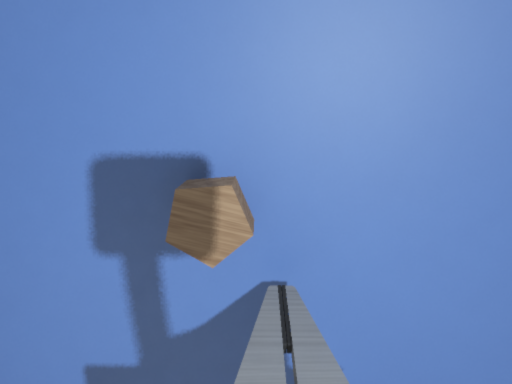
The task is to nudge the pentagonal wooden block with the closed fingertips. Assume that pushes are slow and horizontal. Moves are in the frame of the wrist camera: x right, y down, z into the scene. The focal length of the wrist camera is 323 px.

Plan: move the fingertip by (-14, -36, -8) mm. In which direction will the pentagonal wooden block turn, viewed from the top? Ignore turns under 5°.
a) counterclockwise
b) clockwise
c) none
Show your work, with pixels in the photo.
The push goes from (281, 288) to (248, 205).
In the photo, it goes mostly up.
The center of mass is at (211, 216).
The push's line passes right of the center of mass.
Pushing up, right of the center of mass, turns it counterclockwise.
Answer: a
